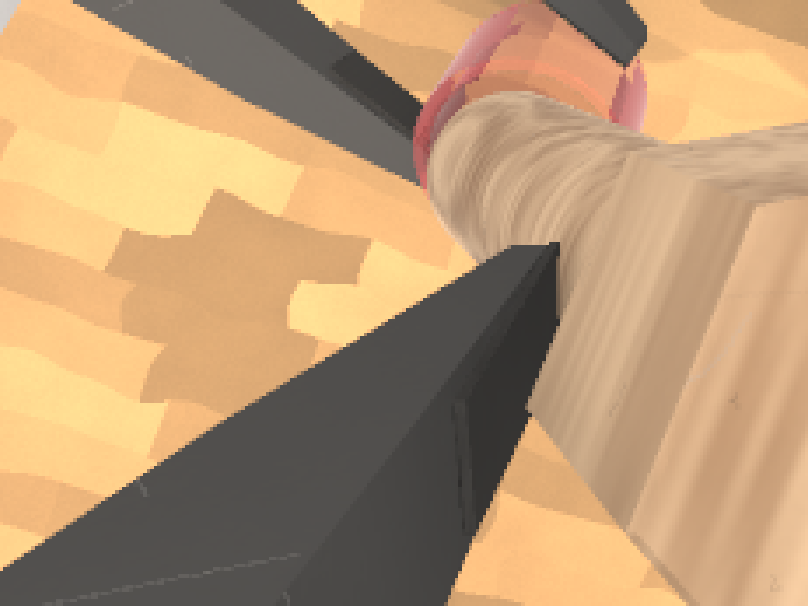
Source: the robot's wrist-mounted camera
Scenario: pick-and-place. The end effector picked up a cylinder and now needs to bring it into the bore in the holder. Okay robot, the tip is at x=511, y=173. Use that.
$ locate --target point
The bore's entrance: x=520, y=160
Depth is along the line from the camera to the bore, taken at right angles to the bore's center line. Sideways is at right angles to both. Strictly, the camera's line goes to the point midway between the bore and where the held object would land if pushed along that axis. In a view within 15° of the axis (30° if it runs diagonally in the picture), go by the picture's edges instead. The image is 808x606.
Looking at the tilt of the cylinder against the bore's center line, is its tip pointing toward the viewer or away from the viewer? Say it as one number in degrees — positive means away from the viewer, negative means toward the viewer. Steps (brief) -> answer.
Tip at x=511, y=173
50 mm back along its center line: x=623, y=246
If it were straight, that would be at x=413, y=388
The difference has a component of 175.6 px toward the viewer
At about 8.51 px/mm, that's 175.6 / 8.51 = 20.6 mm
Its rear end leans asin(20.6 / 50) = 24° that way, so its tip points away from the viewer
=> 24
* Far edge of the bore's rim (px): x=487, y=233
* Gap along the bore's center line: 6.2 mm
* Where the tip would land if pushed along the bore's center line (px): x=519, y=154
